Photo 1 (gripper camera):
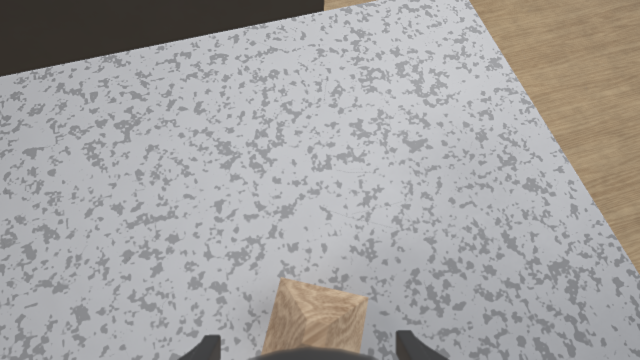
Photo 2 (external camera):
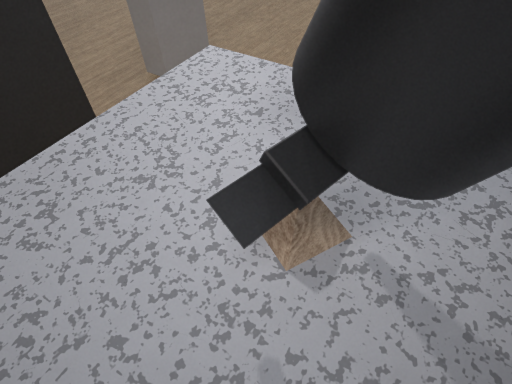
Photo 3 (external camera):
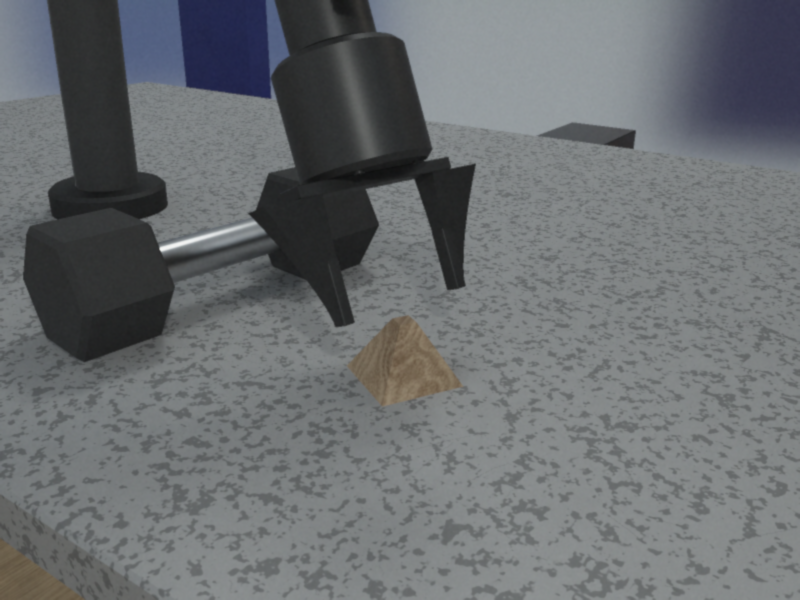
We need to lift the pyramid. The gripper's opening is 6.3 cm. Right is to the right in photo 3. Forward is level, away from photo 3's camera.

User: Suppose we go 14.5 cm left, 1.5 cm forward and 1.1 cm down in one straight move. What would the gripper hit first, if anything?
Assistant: The dumbbell
